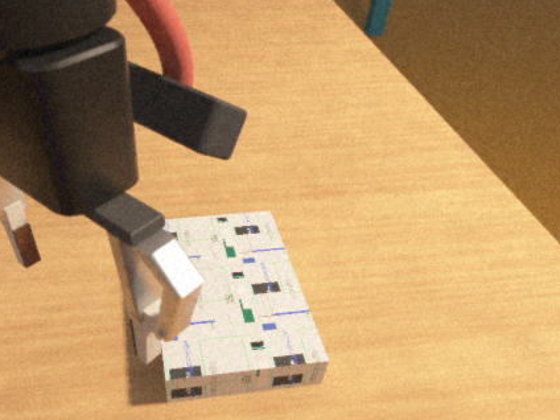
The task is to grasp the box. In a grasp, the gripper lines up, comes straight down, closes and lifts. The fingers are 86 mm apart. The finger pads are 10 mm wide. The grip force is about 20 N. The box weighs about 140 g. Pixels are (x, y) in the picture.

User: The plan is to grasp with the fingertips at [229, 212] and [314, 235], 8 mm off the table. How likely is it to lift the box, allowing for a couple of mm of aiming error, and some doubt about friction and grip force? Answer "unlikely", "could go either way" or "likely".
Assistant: unlikely
